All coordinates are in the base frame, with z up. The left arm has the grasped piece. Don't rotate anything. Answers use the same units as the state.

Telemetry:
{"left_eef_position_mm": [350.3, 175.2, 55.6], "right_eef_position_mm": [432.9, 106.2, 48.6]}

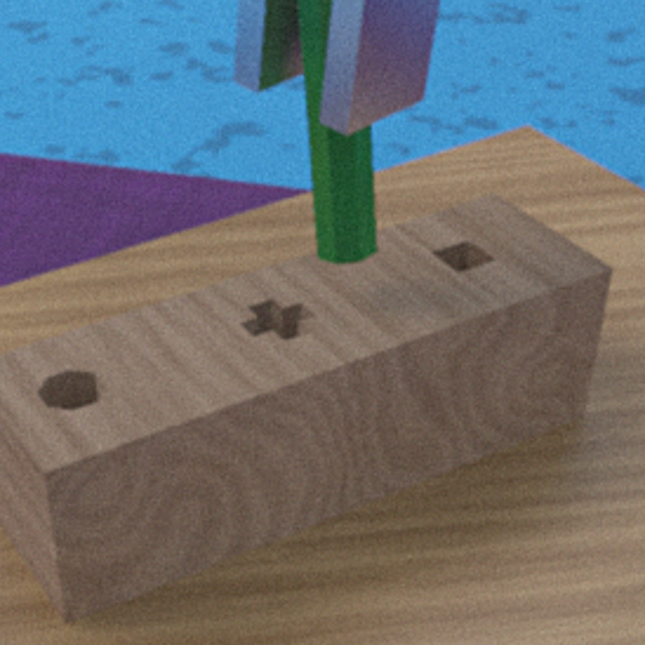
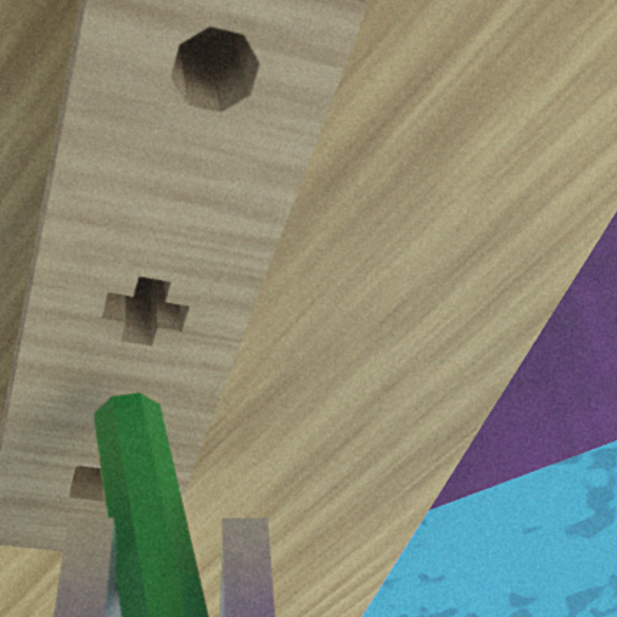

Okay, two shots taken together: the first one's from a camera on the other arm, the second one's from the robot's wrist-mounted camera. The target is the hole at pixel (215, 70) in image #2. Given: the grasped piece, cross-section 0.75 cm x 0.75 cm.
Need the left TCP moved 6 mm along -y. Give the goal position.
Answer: [350.3, 169.2, 55.6]
